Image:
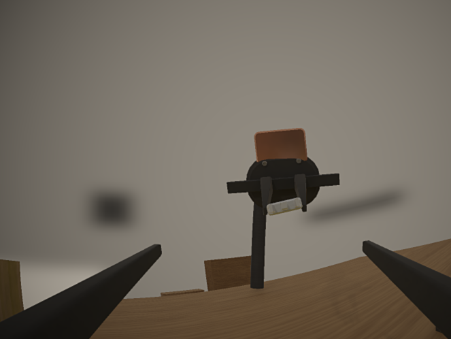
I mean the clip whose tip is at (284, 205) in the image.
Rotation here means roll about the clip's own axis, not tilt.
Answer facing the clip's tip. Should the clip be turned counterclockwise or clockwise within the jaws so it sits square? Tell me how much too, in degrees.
clockwise, 9°

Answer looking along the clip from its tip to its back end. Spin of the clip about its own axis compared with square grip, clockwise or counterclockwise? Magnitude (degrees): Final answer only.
counterclockwise, 9°

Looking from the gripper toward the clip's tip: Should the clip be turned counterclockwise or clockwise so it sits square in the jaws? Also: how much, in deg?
counterclockwise, 9°

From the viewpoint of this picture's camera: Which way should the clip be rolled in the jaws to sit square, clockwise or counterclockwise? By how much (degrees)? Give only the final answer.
clockwise, 9°
